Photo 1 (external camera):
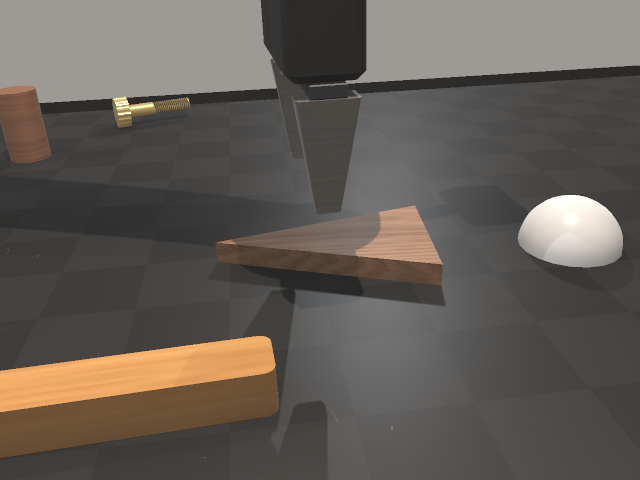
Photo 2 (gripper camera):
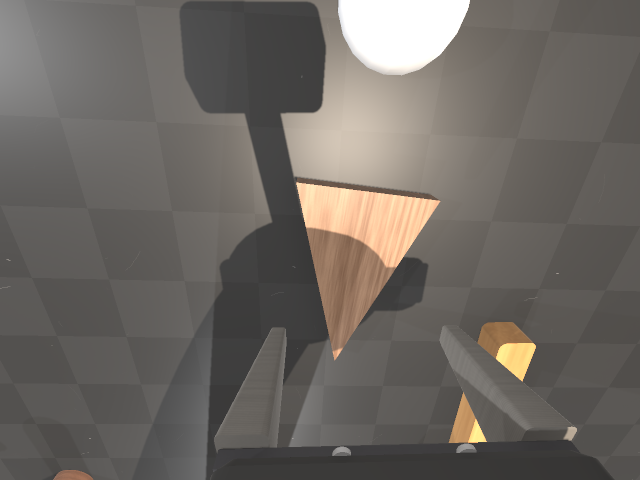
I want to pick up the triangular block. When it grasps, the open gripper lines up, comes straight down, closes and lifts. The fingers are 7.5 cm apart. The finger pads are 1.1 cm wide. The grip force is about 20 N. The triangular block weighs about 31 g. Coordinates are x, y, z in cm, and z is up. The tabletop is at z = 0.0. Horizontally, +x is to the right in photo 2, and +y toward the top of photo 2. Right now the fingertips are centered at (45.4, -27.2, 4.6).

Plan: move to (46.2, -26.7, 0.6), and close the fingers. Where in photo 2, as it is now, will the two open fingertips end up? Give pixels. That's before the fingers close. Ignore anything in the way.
(304, 281) and (427, 280)

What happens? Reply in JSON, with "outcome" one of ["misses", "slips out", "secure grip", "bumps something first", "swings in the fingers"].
{"outcome": "secure grip"}

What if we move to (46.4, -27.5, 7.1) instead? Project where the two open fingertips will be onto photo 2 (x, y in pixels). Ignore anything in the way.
(306, 384) and (489, 381)

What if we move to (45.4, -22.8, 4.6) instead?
(280, 251) and (459, 250)
